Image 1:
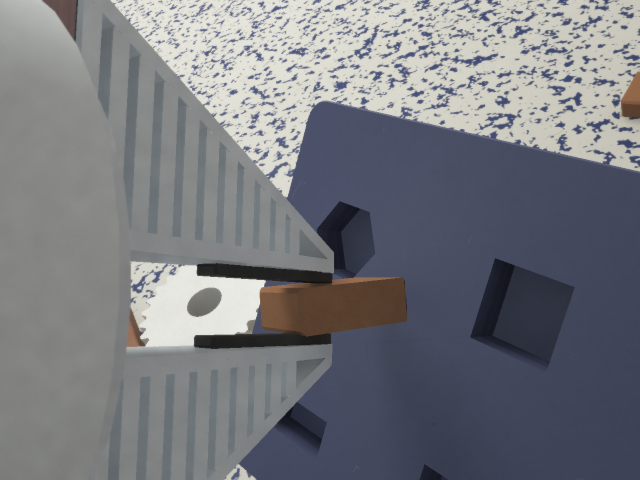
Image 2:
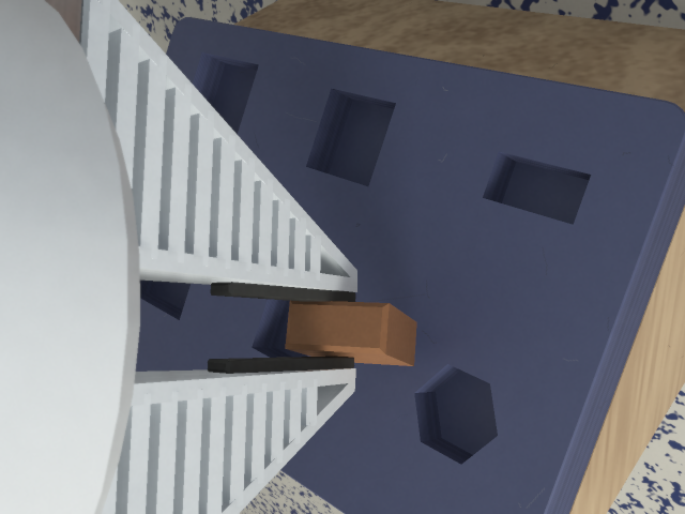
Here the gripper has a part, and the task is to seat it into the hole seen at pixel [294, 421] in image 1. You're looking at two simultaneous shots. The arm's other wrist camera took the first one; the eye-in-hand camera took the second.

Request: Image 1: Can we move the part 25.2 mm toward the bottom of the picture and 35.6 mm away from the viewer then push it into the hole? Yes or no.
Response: No. Swing the part's tail end 4° toward the top of the picture and 18° toward the viewer, pivoting on its leading end. Twist it 20° clockwise, as seen from its tail end. Then make that move, and slide it straight in.
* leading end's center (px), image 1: [382, 297]
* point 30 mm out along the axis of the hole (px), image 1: [193, 440]
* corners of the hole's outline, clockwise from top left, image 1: [274, 386], [326, 422], [316, 459], [265, 420]
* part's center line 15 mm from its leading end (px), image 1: [320, 305]
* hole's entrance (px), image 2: [534, 186]
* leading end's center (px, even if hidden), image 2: [372, 342]
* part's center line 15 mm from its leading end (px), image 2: [350, 332]
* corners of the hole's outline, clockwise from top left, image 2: [498, 151], [591, 174], [573, 224], [482, 197]
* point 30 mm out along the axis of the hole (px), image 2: [463, 149]
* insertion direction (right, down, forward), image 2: [0.58, 0.12, 0.81]
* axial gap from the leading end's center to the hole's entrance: 6.0 mm
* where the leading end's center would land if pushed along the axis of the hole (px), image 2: [388, 343]
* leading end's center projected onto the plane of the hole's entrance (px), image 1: [399, 298]
